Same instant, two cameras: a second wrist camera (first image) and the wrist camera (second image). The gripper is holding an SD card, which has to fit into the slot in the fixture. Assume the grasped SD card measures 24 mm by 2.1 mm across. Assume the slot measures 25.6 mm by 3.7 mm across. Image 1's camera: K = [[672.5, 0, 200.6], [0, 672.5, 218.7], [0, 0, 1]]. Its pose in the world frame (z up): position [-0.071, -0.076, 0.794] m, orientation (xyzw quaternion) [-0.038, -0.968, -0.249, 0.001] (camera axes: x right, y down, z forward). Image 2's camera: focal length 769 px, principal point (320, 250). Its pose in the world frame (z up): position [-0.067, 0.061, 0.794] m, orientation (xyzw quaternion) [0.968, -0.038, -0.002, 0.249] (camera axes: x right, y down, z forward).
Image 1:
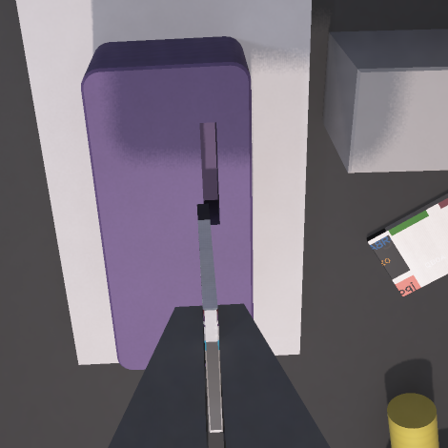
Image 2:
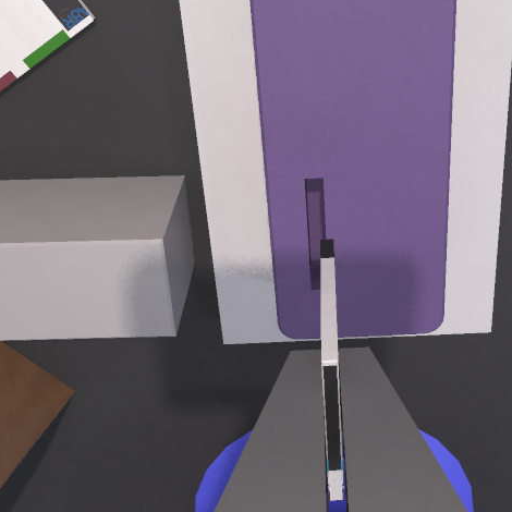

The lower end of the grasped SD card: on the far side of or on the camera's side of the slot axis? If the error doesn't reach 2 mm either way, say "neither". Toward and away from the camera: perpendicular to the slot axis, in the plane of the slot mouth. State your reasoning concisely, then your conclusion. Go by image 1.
Image 1: leading end at (205, 259), slot at (210, 175)
Image 2: leading end at (329, 302), slot at (316, 236)
Let g be the gap along the axis, d the offset away from image 1's camera, and s the offset to the right in image 1
s ≈ -2.0 mm
In image 1 it looks 15.7 mm out along the axis: 0.43 g + 0.9 d + 0.01 s = 15.7
In image 2 it looks 11.0 mm out along the axis: 0.47 g - 0.88 d + 0.04 s = 11.0
Solving: g = 29.7 mm, d = 3.3 mm
Answer: far side

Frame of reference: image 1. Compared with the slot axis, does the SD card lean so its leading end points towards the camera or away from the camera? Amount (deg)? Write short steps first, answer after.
If it were straight, the SD card would be seen about 32° from end-on
It's seen about 32° from end-on
Its tail end leans 32 - 32 = 0°
Answer: 0 degrees
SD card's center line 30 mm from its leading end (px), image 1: (212, 365)
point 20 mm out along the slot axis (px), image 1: (213, 218)
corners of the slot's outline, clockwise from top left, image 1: (199, 123), (216, 122), (220, 224), (204, 225)
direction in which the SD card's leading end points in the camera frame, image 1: [-0.03, -0.48, 0.88]
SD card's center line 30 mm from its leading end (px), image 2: (333, 424)
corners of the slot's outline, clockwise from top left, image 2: (304, 178), (323, 178), (328, 289), (311, 290)
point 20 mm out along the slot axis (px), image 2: (318, 288)
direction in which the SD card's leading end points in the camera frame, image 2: [0.00, -0.48, 0.88]
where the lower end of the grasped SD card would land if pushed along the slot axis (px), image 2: (326, 221)
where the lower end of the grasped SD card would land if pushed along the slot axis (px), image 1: (202, 189)
